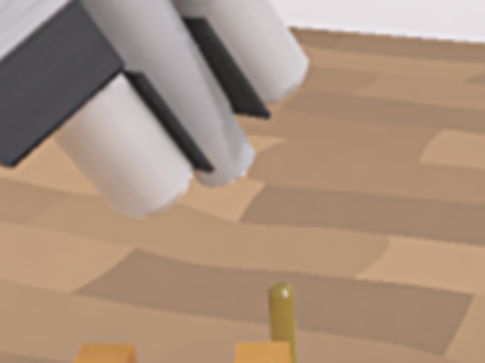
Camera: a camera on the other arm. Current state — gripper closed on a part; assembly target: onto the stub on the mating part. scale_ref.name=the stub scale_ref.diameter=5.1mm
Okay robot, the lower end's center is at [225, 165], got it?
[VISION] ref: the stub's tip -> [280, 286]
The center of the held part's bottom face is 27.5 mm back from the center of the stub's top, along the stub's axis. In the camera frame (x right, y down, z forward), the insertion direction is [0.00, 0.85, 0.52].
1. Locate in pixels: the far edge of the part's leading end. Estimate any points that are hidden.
[221, 147]
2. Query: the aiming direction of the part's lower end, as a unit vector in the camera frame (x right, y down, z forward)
[0.34, 0.59, 0.73]
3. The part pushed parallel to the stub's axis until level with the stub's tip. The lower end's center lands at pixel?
[236, 305]
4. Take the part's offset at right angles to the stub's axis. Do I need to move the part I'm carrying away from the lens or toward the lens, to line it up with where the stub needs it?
I need to move it away from the lens.
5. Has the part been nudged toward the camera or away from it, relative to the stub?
Toward it
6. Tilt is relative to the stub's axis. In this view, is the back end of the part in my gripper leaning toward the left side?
Yes
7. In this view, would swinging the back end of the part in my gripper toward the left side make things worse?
Yes
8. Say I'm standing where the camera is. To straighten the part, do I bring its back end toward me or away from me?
Away
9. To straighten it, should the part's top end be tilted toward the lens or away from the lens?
Away from the lens, 17 degrees.
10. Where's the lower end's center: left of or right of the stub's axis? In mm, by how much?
Left, 8.5 mm
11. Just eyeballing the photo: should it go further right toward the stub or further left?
It should go further right.
